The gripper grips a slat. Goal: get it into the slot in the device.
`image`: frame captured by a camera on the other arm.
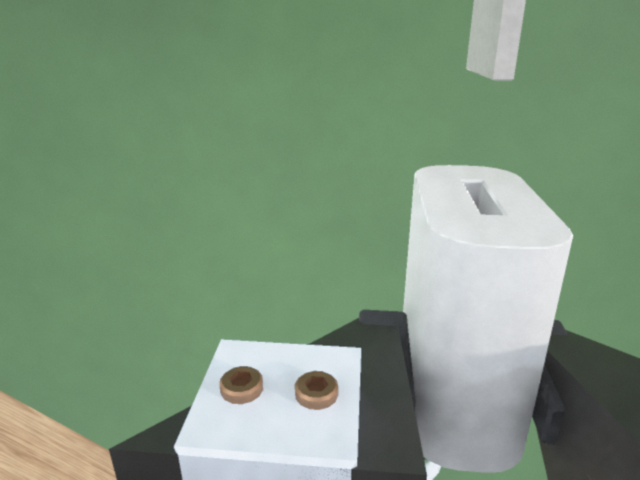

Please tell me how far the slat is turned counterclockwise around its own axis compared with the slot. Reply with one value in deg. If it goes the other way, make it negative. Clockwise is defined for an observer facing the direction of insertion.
2.6
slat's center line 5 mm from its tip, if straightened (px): (492, 36)
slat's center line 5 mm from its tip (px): (492, 36)
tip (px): (487, 74)
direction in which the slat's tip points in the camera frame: [0.00, 0.92, 0.40]
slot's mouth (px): (482, 195)
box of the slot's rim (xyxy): [463, 179, 505, 214]
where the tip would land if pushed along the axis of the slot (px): (471, 193)
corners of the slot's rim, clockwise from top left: (463, 179), (481, 180), (505, 214), (482, 213)
